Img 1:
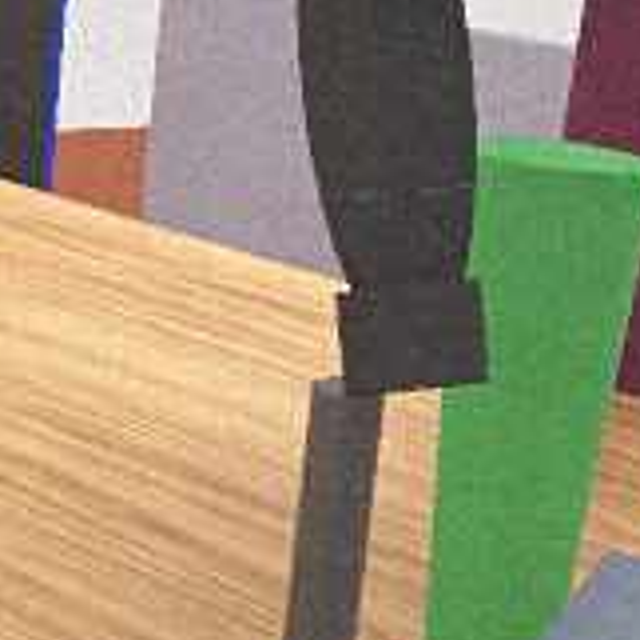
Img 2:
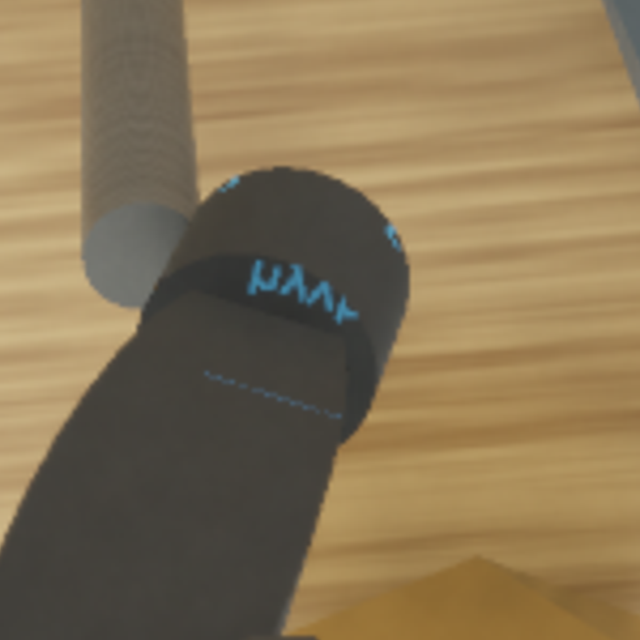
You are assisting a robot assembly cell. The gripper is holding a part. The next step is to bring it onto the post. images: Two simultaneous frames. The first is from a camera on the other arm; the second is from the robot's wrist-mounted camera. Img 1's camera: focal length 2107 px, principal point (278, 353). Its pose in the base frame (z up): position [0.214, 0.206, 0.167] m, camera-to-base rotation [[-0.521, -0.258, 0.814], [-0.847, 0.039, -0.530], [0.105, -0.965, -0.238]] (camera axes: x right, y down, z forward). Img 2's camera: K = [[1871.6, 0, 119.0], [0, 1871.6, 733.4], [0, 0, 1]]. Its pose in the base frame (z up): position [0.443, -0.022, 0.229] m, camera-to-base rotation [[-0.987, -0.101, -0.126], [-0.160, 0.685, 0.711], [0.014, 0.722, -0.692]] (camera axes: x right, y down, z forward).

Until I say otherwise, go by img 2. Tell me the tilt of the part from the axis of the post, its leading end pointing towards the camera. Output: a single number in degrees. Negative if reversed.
-2

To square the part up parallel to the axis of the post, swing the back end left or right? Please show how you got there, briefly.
Leading end at (295, 273)
30 mm back along its center line: (188, 510)
If it were straight, that would be at (331, 523)
The difference has a component of 140.8 px left
At about 15.15 px/mm, that's 140.8 / 15.15 = 9.3 mm
Its back end leans asin(9.3 / 30) = 18° that way, so its leading end points right
Final answer: Right

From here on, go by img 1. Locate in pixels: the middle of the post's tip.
(348, 387)

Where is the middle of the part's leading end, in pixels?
(417, 388)

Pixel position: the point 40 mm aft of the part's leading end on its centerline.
(384, 62)

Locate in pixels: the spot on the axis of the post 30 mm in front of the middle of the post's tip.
(376, 152)

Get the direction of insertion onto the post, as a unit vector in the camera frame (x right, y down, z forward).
[-0.11, 0.97, 0.24]

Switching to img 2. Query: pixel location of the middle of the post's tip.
(143, 257)

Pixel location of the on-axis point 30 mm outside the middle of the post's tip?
(153, 501)

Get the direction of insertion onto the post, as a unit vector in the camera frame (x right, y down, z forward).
[-0.01, -0.72, 0.69]

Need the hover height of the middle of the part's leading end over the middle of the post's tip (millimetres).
2.9 mm

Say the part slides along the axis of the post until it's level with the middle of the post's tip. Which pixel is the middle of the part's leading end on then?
(292, 252)

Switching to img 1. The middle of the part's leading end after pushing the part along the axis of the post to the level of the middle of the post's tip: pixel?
(414, 411)

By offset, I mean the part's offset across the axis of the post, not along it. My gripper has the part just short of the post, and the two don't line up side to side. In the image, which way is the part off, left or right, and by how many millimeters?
Right, 8.5 mm
